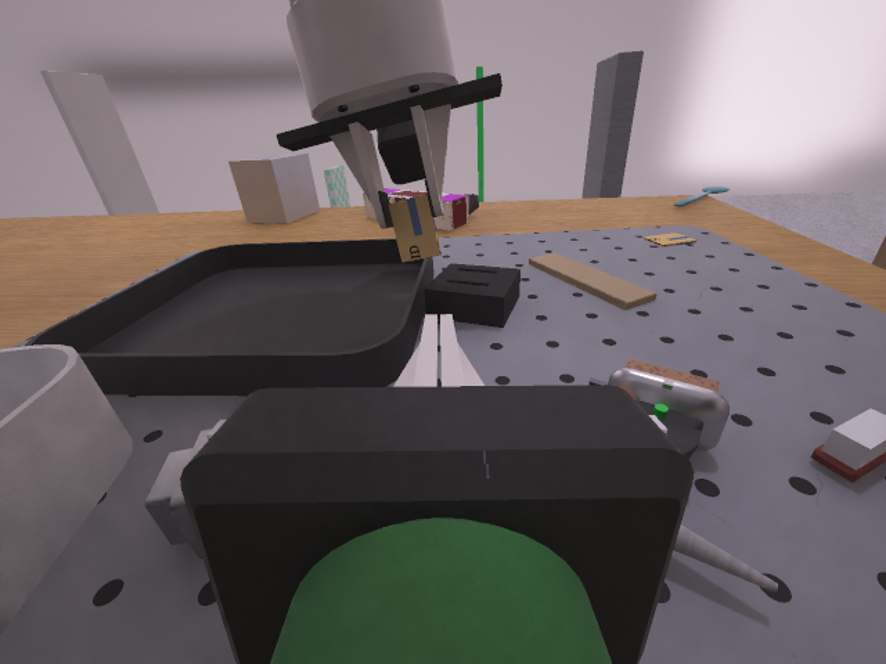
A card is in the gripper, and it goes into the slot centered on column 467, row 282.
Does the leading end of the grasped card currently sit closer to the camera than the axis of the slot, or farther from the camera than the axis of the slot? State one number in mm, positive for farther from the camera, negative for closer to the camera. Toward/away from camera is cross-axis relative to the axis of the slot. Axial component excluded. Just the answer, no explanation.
-8.1

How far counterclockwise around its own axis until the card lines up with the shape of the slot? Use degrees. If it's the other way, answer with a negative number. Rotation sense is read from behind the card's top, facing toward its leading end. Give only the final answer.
0

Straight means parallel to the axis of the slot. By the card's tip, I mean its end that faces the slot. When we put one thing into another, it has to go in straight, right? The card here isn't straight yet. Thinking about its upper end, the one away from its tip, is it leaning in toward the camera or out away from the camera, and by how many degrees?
Out away from the camera, 15 degrees.

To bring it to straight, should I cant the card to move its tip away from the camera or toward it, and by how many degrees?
Tip away from the camera, 15°

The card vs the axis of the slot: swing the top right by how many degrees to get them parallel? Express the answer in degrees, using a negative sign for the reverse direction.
9

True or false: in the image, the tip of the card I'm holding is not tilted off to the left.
True

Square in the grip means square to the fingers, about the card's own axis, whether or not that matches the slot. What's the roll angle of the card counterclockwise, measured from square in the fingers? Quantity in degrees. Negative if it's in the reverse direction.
-19

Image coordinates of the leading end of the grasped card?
(421, 258)

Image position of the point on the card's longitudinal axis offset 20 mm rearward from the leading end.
(413, 221)

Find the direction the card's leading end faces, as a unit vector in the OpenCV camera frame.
[0.21, 0.95, 0.23]

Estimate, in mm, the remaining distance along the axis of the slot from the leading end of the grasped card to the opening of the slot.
19.2 mm

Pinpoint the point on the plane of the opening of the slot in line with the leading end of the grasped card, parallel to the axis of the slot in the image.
(424, 290)

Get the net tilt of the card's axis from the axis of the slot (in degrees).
17
